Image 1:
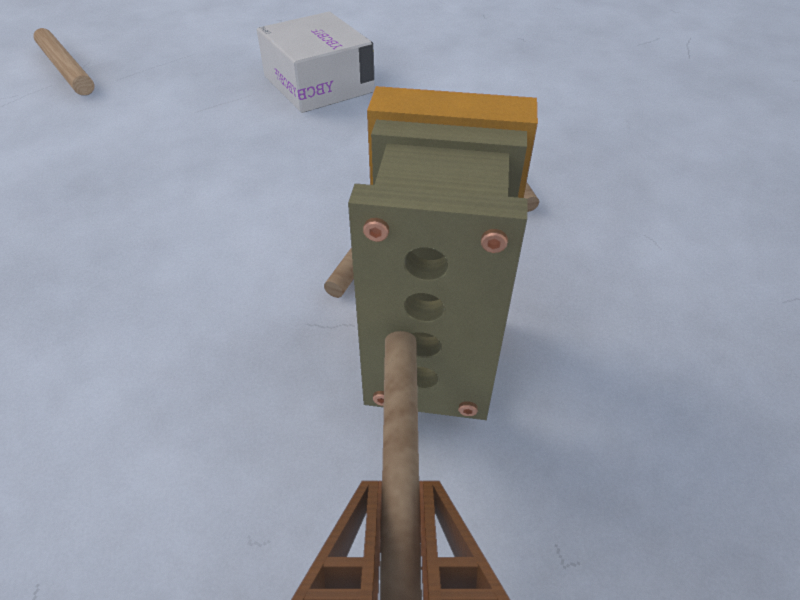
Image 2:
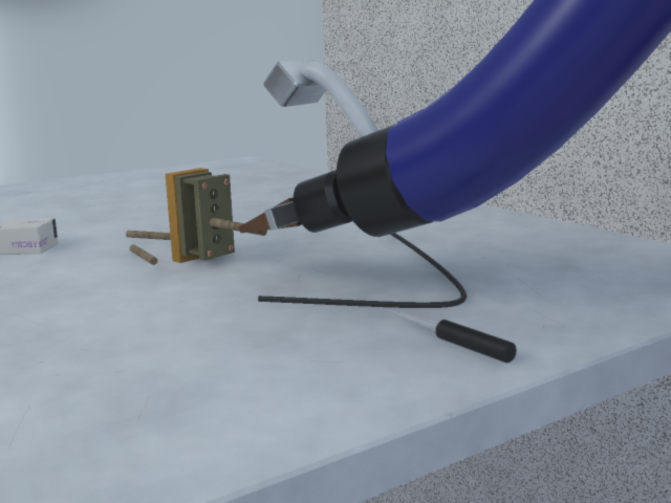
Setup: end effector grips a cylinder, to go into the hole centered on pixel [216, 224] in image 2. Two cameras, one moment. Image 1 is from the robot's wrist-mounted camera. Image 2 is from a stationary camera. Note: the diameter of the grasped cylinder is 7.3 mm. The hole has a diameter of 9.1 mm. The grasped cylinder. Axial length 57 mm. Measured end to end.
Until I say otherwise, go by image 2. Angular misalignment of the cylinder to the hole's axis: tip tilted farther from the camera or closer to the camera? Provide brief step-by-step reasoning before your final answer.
Tip at (212, 222)
50 mm back along its center line: (258, 230)
If it were straight, that would be at (251, 229)
The difference has a component of 6.7 px farther from the camera
At about 0.91 px/mm, that's 6.7 / 0.91 = 7.4 mm
Its back end leans asin(7.4 / 50) = 9° that way, so its tip points closer to the camera
Answer: closer
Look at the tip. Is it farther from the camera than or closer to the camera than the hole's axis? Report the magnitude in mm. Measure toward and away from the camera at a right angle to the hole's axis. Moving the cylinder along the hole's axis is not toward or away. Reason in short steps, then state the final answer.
Image 2: tip at (212, 222), hole at (216, 224)
Image 1: tip at (400, 340), hole at (422, 345)
Let g be the gap along the axis, d the offset away from image 2's camera, and s the offset downward in image 2
s ≈ -1.4 mm
In image 2 it looks -3.2 mm out along the axis: 0.64 g + 0.77 d = -3.2
In image 1 it looks -5.2 mm across the axis (right is positive): 0.96 d - 0.27 s = -5.2
Solving: g = 2.0 mm, d = -5.8 mm
Answer: 5.8 mm closer
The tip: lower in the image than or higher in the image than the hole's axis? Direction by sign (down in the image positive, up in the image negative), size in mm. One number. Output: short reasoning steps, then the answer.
Tip at (212, 222), hole at (216, 224)
Gap along the axis ≈ 1.9 mm
Pushed straight in, it lands at (211, 221)
Its miss has a component of 1.6 px up in the image
Scale that way ≈ 1.17 px/mm
Offset = 1.6 / 1.17 = 1.4 mm
Answer: -1.4
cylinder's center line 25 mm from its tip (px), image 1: (400, 437)
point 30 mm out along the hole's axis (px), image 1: (404, 458)
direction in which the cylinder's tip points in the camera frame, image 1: [0.00, -0.75, 0.66]
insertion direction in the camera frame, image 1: [0.14, -0.72, 0.68]
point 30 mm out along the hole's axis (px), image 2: (238, 229)
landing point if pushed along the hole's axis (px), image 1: (401, 334)
